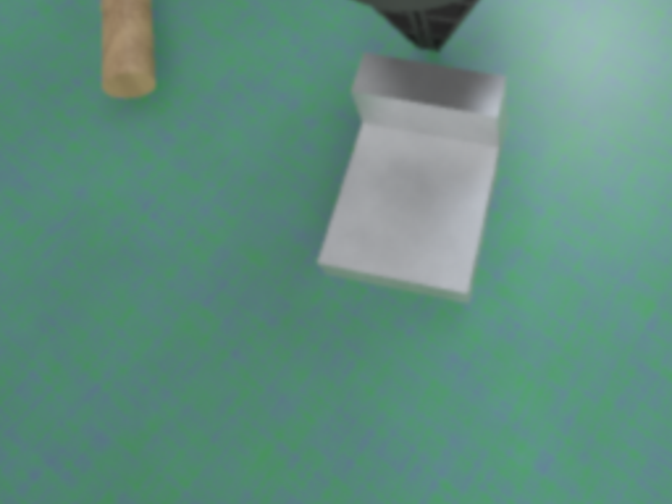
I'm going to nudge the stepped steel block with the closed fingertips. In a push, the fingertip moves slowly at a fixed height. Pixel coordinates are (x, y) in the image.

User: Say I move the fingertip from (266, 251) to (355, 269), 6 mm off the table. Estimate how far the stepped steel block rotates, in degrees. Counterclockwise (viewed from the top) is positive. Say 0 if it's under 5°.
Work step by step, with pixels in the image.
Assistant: In the image, it goes mostly right.
The center of mass is at (423, 162). Projected to the push's height, it's at (425, 170).
The push's line passes below the center of mass.
Pushing right, below the center of mass, turns it counterclockwise.
Answer: 20
